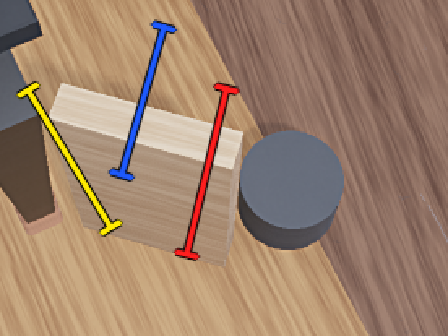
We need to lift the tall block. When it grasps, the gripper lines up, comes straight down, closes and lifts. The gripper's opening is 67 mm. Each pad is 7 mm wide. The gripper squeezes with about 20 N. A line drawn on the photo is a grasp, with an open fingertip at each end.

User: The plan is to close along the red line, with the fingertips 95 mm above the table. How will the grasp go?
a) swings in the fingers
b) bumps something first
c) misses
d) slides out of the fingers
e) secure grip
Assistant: e
